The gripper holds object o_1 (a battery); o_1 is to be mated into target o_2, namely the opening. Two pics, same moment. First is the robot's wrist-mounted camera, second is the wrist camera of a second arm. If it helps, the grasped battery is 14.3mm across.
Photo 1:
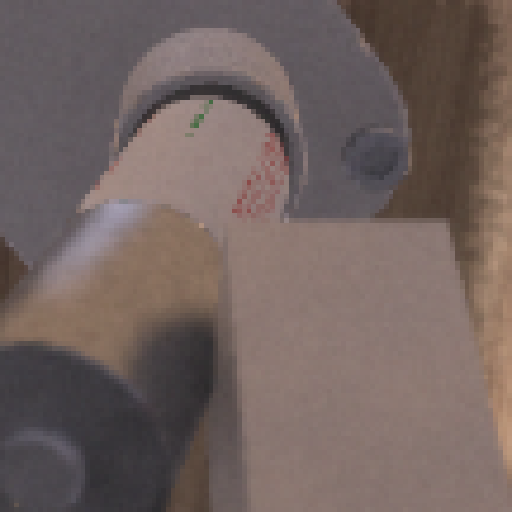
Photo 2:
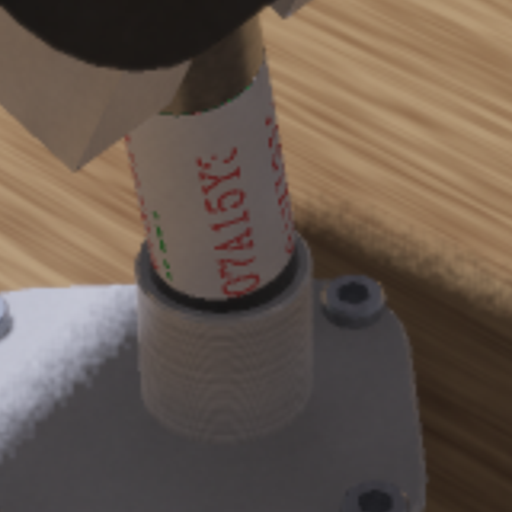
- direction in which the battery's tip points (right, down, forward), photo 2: [0.14, 0.64, 0.76]

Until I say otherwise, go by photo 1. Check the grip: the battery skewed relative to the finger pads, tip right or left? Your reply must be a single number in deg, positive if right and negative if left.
14.2
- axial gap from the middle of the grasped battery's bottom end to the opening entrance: 2 mm
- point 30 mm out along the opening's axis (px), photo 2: [216, 16]

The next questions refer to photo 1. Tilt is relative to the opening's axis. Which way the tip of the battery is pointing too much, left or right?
It points too much to the right.

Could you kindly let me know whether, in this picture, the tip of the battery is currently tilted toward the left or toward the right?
The tip is tilted toward the right.
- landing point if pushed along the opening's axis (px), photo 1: [207, 169]
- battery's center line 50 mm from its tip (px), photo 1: [43, 464]
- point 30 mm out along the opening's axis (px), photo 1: [210, 301]
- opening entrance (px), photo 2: [223, 261]
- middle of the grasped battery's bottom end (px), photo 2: [222, 243]
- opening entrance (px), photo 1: [208, 168]
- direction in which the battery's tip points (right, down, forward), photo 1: [0.25, -0.47, 0.85]
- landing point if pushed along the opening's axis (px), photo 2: [223, 261]
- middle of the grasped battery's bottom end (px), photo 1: [207, 178]

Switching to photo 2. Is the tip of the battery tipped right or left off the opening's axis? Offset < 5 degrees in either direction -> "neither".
right

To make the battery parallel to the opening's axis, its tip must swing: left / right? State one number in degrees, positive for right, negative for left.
-6.0

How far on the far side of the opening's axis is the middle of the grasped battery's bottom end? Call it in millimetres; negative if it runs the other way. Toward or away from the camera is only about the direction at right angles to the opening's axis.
0
